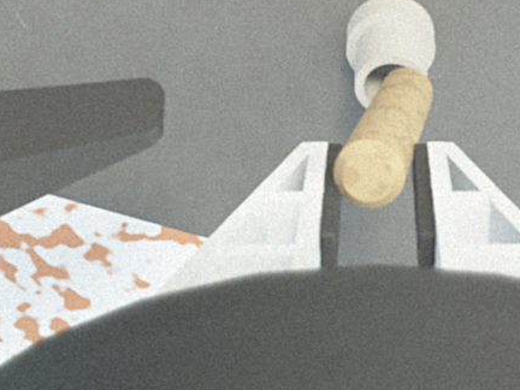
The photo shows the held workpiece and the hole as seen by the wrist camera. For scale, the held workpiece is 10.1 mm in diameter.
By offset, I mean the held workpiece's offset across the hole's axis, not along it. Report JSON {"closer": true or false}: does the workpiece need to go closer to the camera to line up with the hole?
{"closer": false}
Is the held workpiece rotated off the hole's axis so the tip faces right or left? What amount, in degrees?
Right, 6 degrees
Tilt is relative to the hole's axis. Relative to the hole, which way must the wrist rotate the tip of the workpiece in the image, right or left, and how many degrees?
Left, 6 degrees
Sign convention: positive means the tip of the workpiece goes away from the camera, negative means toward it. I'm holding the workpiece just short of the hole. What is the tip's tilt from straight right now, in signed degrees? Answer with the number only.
23
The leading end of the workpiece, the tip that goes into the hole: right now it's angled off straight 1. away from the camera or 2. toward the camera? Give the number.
1
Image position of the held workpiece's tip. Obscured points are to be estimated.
[407, 91]
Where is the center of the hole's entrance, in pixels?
[391, 86]
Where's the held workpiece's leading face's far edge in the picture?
[406, 110]
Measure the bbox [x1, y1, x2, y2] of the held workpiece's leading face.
[388, 73, 426, 110]
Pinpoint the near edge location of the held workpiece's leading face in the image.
[407, 73]
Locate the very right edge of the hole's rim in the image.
[419, 85]
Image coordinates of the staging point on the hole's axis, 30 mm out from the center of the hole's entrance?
[393, 184]
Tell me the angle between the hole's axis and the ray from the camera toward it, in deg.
35 degrees
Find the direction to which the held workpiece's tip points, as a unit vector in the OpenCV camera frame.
[0.13, -0.29, 0.95]
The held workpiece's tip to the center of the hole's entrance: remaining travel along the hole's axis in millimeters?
5 mm
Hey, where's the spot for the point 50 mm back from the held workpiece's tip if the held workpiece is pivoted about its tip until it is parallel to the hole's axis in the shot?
[414, 278]
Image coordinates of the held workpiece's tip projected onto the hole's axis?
[391, 100]
